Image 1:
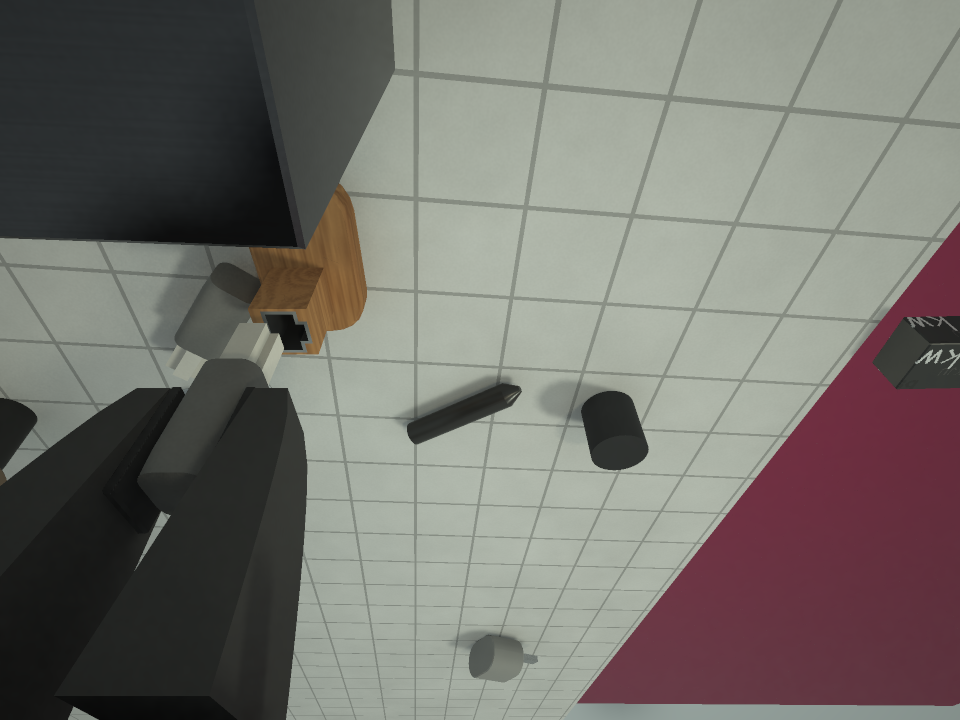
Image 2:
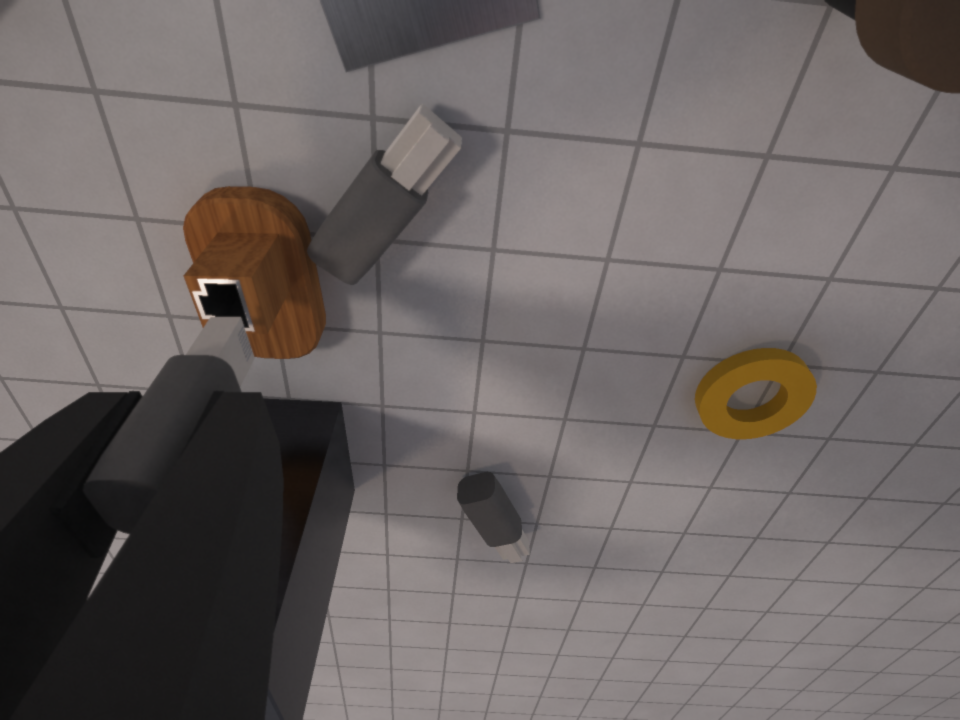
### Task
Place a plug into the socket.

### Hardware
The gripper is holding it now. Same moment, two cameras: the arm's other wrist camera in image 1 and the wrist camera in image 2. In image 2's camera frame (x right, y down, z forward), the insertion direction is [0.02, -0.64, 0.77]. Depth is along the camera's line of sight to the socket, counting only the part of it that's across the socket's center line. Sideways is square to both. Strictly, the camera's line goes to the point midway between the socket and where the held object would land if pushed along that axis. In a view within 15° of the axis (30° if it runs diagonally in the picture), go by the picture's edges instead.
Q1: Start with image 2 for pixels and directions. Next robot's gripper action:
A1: Move the plug 4.6 mm left and 0.7 mm toward the camera. Then slide it straight in.
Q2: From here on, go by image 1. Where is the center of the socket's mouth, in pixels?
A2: (284, 332)
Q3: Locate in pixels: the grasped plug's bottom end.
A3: (260, 340)
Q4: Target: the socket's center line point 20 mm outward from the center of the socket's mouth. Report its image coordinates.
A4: (261, 384)
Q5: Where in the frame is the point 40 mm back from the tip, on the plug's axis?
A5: (194, 472)
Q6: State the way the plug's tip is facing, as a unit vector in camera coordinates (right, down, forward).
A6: [-0.02, -0.67, 0.74]
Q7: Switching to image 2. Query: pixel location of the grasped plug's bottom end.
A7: (233, 337)
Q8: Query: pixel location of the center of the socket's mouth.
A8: (227, 305)
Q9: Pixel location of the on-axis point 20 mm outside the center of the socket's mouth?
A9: (191, 362)
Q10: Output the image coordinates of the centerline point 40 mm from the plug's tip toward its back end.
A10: (150, 482)
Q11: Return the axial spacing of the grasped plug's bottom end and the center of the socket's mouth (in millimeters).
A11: 7.4 mm
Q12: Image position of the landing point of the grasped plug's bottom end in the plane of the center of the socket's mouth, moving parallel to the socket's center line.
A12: (244, 318)
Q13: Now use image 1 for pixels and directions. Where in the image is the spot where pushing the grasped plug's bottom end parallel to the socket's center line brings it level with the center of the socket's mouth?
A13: (269, 322)
